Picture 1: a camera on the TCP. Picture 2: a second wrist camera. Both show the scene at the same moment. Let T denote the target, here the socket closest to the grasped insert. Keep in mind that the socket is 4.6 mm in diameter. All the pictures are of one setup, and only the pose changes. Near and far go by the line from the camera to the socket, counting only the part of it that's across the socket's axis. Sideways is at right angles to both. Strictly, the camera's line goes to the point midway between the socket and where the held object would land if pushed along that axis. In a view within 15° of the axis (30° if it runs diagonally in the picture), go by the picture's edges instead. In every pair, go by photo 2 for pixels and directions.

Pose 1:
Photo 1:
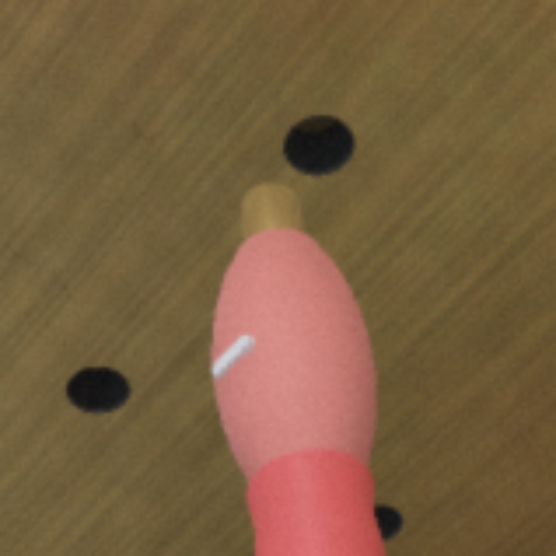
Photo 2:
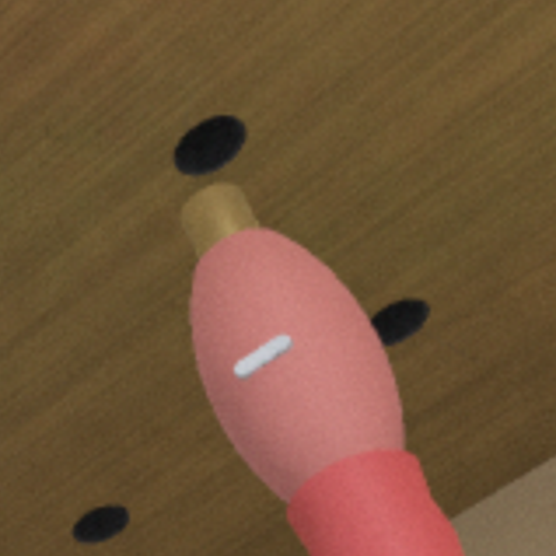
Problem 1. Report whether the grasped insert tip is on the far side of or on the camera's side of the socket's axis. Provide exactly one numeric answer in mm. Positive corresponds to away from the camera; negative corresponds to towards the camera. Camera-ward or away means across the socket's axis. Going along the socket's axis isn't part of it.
-4.6
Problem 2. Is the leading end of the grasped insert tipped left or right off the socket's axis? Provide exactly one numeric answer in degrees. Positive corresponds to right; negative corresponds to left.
2
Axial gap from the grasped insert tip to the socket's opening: 9.1 mm

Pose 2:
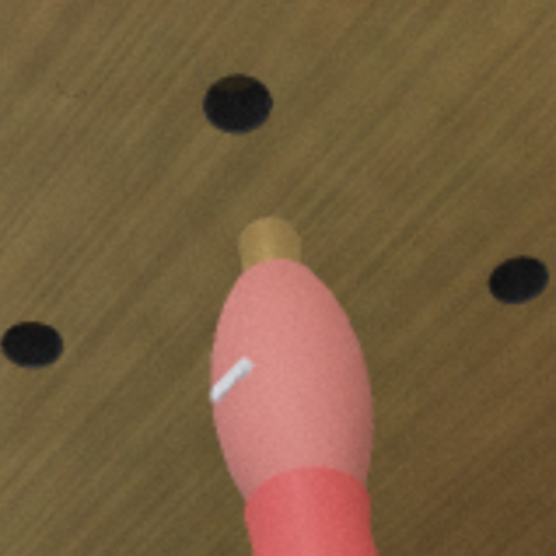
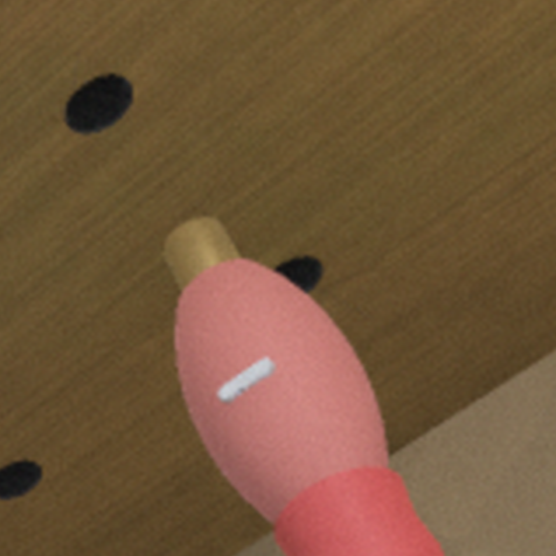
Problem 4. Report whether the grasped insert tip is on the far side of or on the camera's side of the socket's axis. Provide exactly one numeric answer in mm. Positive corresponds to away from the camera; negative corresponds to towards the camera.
-0.3
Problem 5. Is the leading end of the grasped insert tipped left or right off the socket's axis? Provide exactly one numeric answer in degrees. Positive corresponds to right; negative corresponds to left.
0
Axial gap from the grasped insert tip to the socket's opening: 16.5 mm

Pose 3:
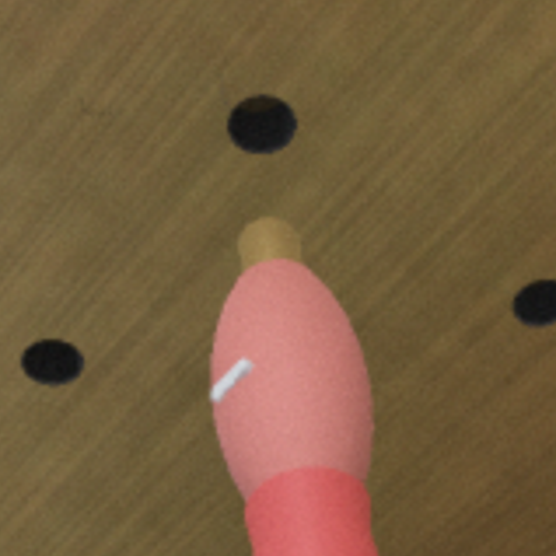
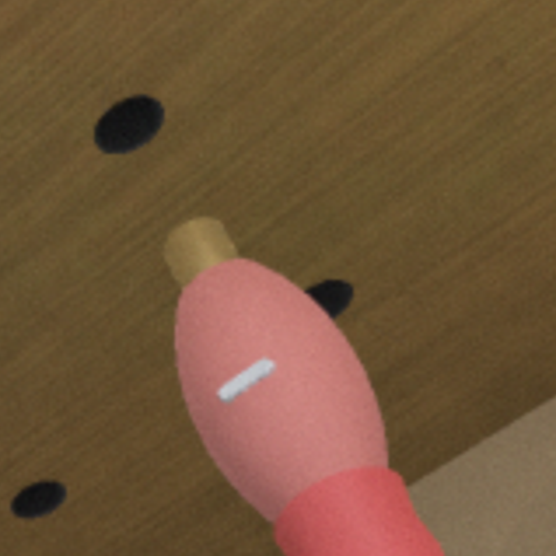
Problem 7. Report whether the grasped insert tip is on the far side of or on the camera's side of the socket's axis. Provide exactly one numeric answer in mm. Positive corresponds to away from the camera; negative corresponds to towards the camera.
-1.3
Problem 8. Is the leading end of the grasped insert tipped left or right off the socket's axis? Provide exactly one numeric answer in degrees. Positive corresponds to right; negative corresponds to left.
-1
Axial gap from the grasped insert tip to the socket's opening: 14.2 mm

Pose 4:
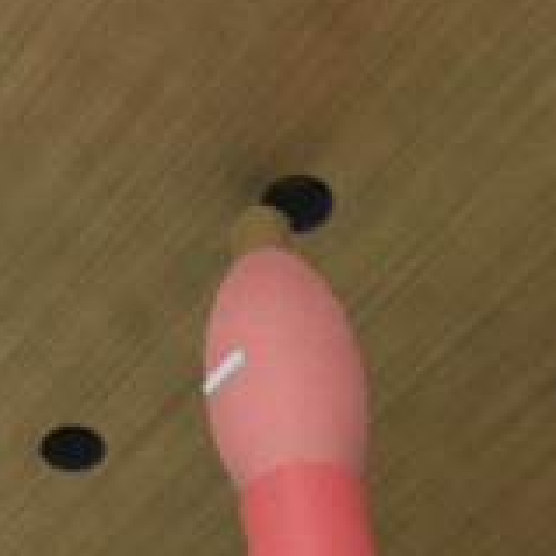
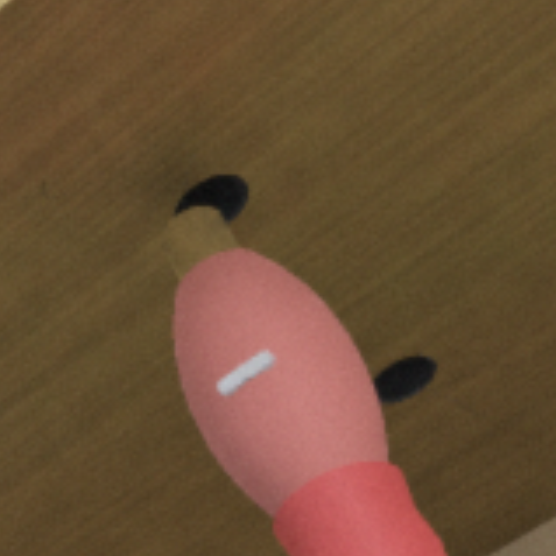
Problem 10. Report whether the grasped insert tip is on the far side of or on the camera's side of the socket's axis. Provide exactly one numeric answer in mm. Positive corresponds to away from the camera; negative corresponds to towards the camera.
-2.2
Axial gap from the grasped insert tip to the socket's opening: 3.0 mm

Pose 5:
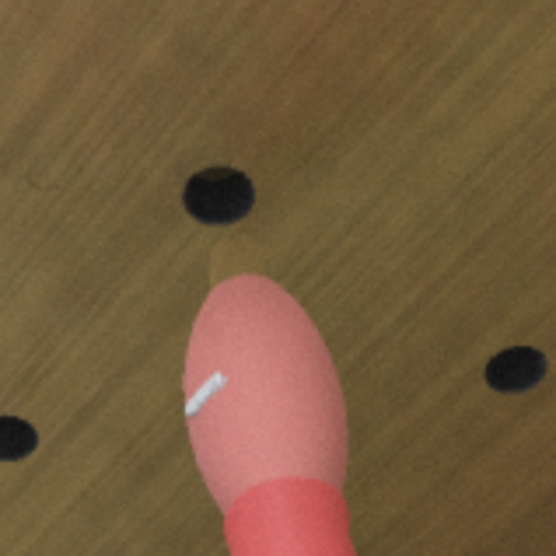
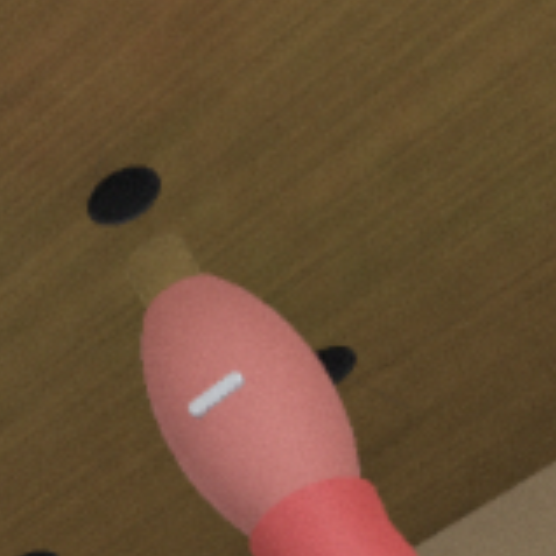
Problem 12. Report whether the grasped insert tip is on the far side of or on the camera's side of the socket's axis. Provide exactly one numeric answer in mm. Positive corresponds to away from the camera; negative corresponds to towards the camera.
1.2
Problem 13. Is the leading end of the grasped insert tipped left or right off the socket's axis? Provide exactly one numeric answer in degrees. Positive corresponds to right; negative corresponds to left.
-2
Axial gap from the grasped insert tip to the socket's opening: 5.3 mm
